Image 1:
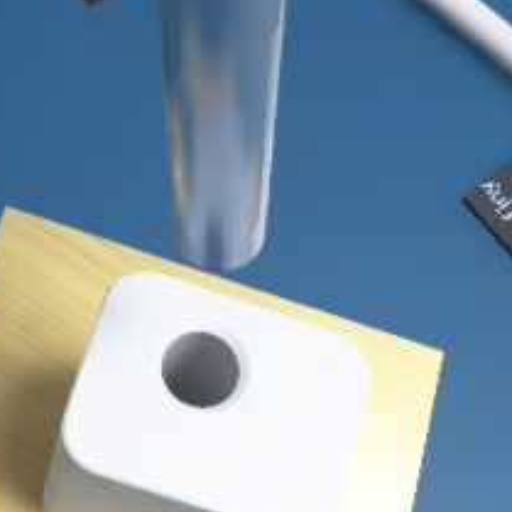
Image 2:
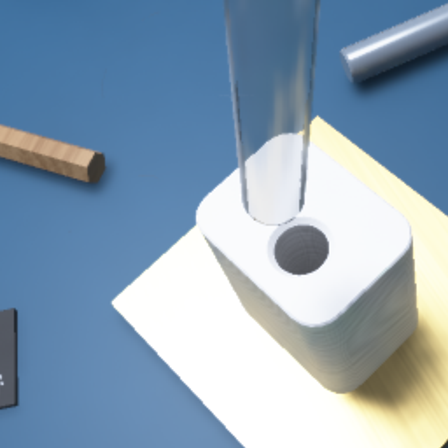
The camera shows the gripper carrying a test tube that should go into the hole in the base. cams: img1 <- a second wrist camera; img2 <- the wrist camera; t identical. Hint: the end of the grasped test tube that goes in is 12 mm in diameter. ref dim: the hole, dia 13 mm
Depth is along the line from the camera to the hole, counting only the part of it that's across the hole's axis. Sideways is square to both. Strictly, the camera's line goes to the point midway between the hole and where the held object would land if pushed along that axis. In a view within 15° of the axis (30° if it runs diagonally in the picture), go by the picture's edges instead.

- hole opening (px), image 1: (202, 366)
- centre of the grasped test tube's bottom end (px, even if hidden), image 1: (220, 232)
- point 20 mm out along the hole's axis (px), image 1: (226, 324)
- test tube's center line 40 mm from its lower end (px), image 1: (219, 73)
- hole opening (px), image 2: (300, 246)
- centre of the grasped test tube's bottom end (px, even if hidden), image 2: (273, 198)
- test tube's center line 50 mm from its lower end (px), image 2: (272, 43)
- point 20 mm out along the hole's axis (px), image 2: (286, 205)
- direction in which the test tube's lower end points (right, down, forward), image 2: [0.02, 0.35, 0.94]
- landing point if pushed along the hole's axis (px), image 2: (302, 277)
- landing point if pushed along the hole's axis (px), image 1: (175, 326)

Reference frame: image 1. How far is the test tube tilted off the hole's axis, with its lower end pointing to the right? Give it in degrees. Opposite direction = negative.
10

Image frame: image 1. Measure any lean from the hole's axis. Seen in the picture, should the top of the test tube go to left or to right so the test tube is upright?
right

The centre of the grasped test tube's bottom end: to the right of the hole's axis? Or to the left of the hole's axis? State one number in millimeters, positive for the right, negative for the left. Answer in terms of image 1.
-6.7

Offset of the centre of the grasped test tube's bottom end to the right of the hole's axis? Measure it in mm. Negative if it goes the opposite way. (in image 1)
-6.7

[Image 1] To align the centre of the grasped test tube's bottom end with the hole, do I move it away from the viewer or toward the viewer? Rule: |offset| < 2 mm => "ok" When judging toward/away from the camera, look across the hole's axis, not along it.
toward

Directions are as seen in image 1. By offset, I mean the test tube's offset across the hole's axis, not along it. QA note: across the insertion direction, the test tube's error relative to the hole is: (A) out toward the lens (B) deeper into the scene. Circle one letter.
B

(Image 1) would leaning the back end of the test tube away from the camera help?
yes

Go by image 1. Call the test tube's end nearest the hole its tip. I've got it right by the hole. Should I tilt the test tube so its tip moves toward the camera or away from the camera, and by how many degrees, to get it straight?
Tip toward the camera, 6°
